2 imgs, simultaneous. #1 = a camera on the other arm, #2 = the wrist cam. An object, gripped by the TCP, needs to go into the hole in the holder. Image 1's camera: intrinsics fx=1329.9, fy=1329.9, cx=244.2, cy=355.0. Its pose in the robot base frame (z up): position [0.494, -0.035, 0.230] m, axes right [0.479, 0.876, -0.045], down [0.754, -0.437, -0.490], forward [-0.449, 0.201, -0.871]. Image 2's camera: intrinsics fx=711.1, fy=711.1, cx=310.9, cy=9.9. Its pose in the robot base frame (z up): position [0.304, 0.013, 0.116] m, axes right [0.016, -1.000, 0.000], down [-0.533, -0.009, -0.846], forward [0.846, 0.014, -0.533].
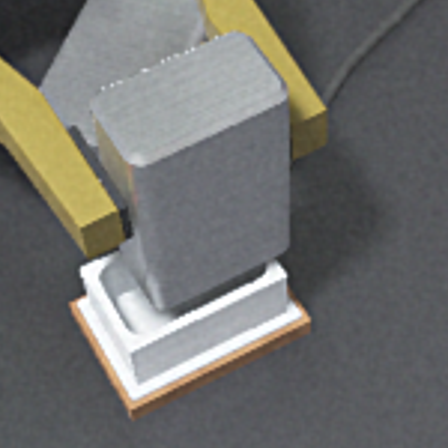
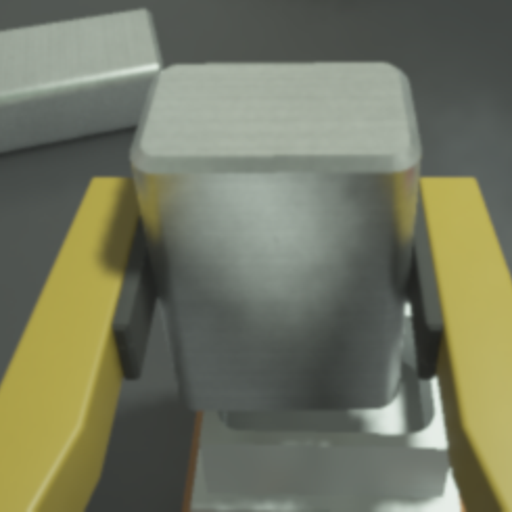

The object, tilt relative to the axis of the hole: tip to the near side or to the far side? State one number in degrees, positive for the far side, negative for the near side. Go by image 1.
0
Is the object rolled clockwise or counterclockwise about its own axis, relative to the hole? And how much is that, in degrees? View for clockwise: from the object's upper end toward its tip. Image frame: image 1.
1° counterclockwise
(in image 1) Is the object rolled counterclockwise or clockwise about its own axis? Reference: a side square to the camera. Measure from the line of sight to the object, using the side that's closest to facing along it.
Counterclockwise
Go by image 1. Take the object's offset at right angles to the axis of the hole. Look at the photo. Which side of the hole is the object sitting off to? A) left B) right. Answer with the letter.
B
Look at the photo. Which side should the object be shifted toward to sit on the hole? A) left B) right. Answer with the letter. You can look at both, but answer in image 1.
A
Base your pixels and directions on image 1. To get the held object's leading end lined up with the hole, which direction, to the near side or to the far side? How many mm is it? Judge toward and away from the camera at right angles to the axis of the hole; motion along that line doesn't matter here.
2 mm to the near side
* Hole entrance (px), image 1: (182, 272)
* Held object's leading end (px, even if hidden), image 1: (205, 250)
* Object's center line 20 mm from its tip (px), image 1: (198, 185)
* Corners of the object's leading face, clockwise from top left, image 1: (123, 252), (248, 192), (287, 247), (160, 310)
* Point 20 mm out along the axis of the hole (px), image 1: (173, 210)
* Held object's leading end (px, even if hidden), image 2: (289, 352)
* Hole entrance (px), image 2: (326, 367)
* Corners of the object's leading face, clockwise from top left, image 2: (200, 305), (381, 304), (390, 405), (185, 406)
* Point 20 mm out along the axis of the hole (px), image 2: (327, 277)
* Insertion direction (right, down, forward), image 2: [0.00, 0.85, 0.53]
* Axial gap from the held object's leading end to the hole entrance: 4 mm
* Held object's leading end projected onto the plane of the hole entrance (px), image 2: (289, 367)
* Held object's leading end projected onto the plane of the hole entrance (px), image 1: (206, 260)
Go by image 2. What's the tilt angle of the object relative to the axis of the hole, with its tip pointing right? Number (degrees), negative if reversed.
+1
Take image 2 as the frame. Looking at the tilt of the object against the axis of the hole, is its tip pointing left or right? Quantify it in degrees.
1° right
